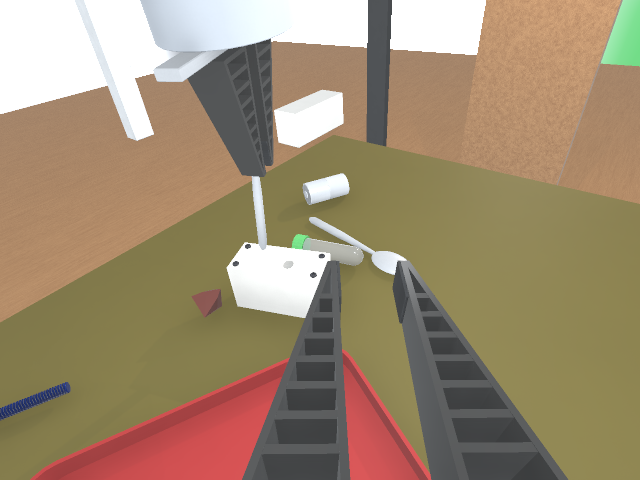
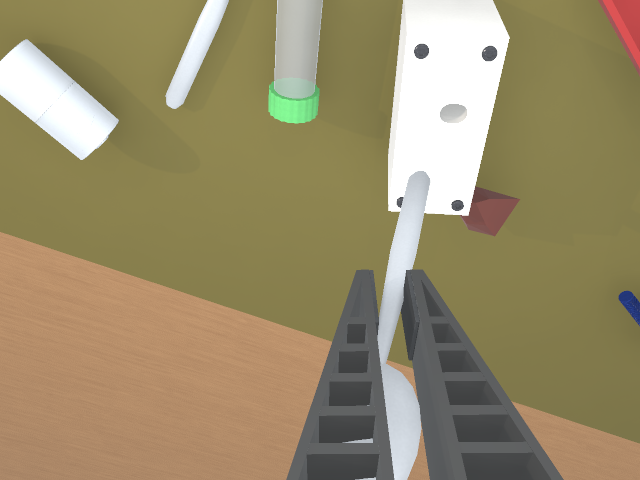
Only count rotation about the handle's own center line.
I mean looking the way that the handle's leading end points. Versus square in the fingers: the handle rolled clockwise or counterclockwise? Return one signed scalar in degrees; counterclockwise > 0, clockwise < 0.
15.2
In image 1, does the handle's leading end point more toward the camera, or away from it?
Away
